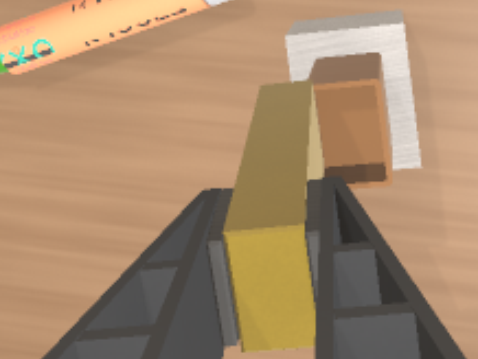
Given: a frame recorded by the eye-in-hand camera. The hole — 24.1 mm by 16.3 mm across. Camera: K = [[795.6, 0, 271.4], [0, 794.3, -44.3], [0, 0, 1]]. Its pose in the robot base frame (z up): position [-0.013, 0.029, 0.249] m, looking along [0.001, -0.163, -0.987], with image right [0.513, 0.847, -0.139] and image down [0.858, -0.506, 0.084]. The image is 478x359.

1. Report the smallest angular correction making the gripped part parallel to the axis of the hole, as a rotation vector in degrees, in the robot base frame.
[1, -6, 0]
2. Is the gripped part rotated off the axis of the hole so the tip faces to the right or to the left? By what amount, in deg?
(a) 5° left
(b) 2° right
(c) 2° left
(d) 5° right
a
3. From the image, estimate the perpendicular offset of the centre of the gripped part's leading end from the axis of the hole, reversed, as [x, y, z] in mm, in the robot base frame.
[10.6, 9.1, 0.0]
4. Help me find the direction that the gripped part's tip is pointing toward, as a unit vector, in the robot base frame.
[-0.10, -0.02, -0.99]
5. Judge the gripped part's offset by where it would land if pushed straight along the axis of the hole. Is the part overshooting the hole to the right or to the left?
left
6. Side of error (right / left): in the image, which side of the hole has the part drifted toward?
Left
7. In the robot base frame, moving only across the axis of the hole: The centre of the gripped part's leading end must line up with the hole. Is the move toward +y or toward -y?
+y
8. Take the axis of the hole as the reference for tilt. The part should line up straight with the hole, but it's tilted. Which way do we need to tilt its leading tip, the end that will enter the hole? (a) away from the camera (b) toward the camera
a
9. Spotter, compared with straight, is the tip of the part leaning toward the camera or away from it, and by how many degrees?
Toward the camera, 3°
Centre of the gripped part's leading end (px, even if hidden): [292, 121]
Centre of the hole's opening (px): [347, 135]
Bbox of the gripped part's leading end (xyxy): [263, 81, 320, 161]
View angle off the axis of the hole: 18°
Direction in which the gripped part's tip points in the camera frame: [0.07, -0.16, 0.99]
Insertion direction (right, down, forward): [0.14, -0.08, 0.99]
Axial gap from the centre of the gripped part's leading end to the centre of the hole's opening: 4.6 mm
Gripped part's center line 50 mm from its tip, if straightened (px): [260, 202]
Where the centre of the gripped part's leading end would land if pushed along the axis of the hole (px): [294, 116]
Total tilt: 6°
